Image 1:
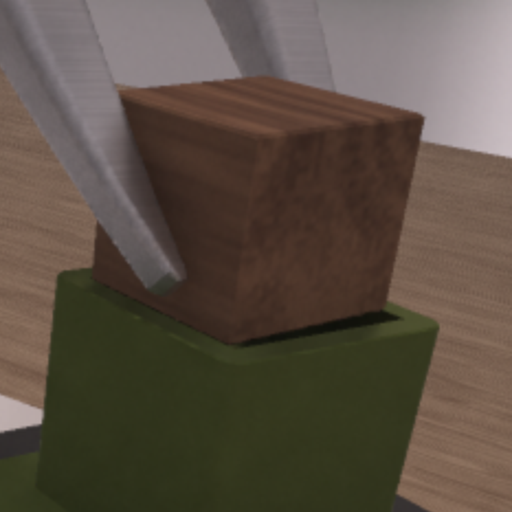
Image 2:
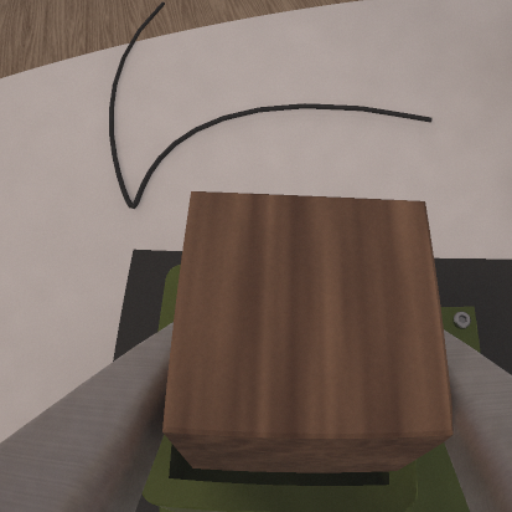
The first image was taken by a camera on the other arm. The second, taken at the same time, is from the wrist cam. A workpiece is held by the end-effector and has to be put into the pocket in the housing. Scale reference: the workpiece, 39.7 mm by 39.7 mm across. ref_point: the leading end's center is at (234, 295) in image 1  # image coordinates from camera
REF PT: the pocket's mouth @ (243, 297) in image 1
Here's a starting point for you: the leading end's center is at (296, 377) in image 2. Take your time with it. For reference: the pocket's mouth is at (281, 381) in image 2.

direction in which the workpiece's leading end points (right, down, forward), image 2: [-0.07, 0.56, 0.82]
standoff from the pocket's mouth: 0.9 mm
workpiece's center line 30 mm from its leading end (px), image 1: (257, 137)
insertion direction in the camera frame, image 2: [-0.03, 0.57, 0.82]
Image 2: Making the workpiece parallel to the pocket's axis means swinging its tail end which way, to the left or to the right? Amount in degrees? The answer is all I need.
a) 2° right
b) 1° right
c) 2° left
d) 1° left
c
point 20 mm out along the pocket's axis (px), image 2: (281, 348)
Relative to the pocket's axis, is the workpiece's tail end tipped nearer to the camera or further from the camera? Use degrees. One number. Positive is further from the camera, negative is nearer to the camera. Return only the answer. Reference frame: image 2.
0
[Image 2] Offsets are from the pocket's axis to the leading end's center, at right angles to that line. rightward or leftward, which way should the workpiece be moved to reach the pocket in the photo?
leftward
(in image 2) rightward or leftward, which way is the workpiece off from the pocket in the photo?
rightward
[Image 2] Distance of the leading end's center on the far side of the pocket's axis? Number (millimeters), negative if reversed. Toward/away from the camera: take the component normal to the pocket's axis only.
0.6
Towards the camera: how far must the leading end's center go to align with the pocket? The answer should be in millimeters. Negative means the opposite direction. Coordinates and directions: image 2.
0.6
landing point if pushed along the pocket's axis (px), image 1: (234, 300)
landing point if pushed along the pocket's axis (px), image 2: (296, 379)
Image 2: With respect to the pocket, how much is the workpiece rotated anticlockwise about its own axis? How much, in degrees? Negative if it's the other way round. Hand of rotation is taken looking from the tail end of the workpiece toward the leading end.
1
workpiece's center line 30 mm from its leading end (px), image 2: (307, 320)
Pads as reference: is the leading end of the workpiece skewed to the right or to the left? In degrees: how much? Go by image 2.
left, 4°
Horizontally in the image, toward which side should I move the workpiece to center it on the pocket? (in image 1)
The right.
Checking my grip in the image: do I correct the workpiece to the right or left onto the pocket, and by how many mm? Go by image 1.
Right, 1.7 mm
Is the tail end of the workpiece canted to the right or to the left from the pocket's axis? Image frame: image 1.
left
